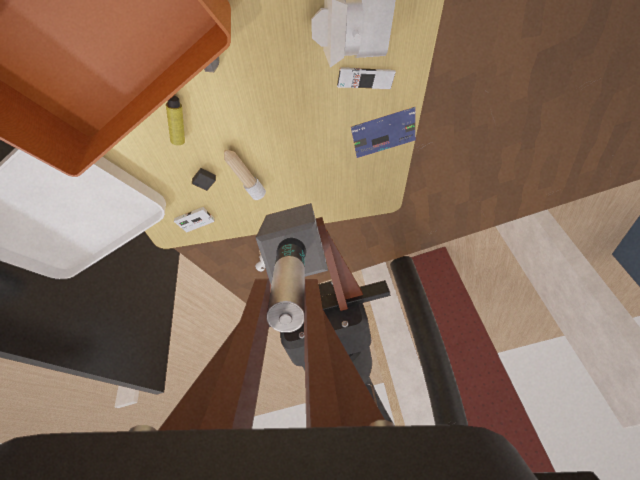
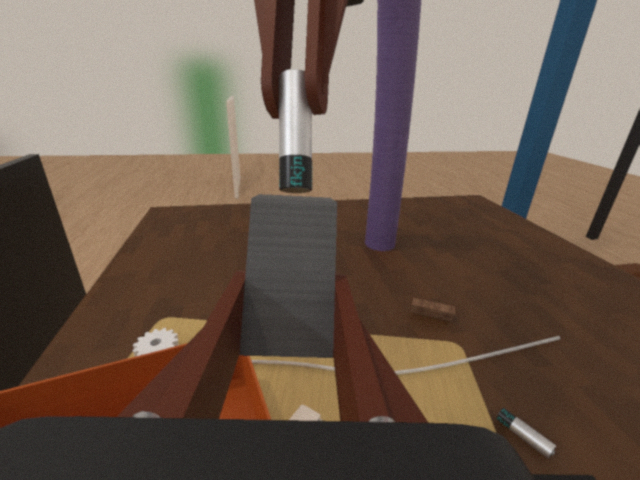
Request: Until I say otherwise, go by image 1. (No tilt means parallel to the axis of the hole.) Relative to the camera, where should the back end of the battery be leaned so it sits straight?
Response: Toward the camera

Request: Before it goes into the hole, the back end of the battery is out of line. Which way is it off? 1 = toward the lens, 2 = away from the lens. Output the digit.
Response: 2
